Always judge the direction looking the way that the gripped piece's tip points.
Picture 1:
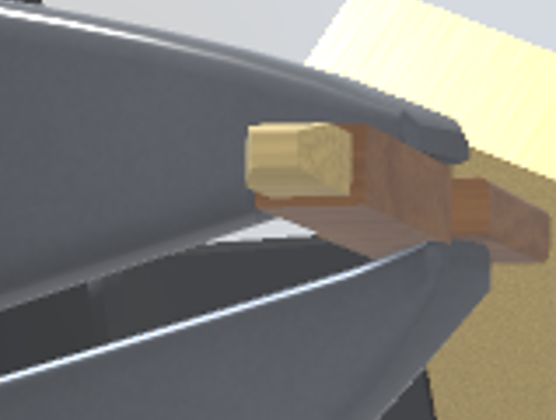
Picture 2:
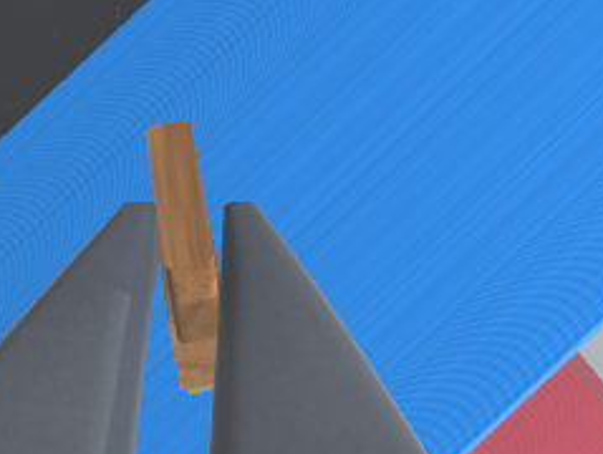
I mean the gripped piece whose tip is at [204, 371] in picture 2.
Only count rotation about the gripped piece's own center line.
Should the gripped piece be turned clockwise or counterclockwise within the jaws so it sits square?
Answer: Clockwise
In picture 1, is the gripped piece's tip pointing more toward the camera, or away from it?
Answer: Toward
